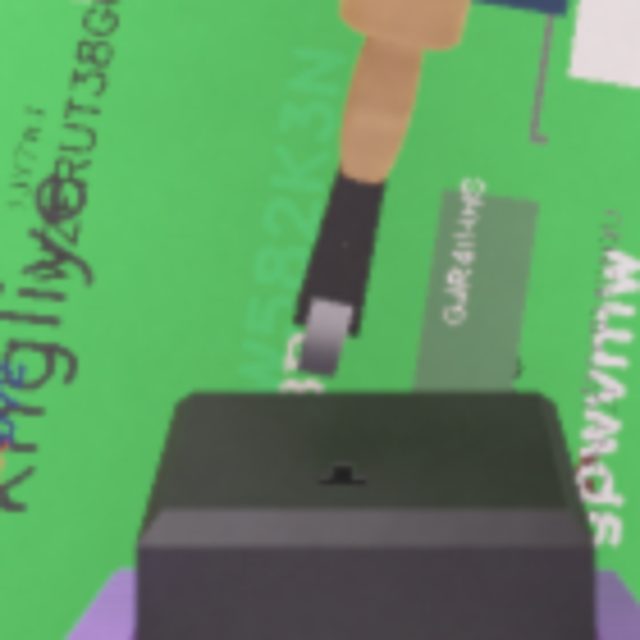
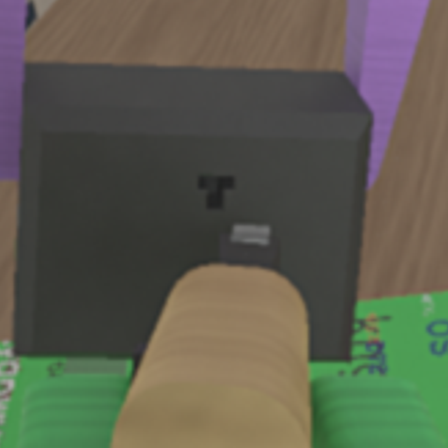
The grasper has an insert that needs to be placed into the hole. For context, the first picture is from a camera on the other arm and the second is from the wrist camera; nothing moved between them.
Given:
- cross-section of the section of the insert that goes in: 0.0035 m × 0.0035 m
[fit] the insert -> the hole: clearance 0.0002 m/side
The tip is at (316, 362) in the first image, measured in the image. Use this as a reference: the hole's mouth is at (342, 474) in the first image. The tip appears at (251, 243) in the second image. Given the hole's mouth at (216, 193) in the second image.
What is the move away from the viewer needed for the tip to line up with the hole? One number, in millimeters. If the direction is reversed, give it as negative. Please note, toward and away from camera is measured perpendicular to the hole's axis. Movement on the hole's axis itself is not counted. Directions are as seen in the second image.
-2
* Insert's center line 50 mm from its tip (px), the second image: (224, 391)
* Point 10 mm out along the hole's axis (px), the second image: (230, 236)
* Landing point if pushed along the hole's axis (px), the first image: (316, 469)

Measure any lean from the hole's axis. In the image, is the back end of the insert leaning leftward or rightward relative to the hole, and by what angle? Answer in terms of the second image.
Leftward, 6°

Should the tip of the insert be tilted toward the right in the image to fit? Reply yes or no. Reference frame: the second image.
no
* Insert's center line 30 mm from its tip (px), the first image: (389, 65)

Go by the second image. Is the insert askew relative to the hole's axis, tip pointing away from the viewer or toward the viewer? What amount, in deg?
Away, 19°

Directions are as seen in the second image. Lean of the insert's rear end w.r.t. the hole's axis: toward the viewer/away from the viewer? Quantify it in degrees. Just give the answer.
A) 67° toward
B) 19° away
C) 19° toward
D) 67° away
C
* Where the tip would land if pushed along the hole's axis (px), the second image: (237, 202)
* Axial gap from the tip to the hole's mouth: 9 mm
